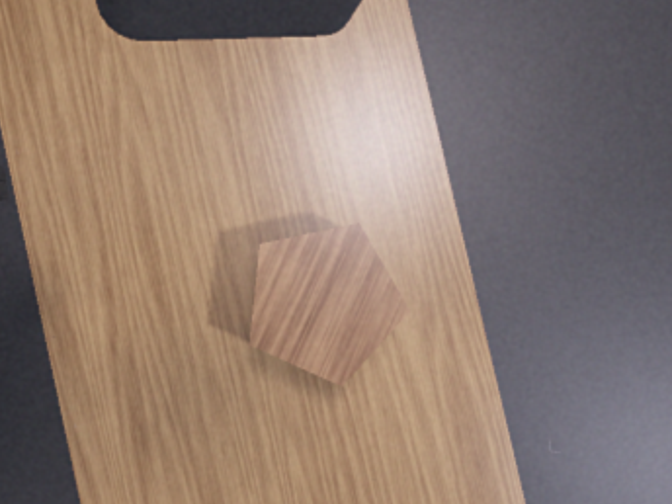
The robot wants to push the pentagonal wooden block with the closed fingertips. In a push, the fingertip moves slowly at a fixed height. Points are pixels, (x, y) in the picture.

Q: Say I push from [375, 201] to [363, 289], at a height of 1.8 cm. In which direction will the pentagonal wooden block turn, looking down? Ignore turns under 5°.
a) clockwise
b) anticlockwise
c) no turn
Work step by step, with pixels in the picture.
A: In the picture, it goes mostly down.
The center of mass is at [323, 302].
The push's line passes right of the center of mass.
Pushing down, right of the center of mass, turns it clockwise.
Answer: a
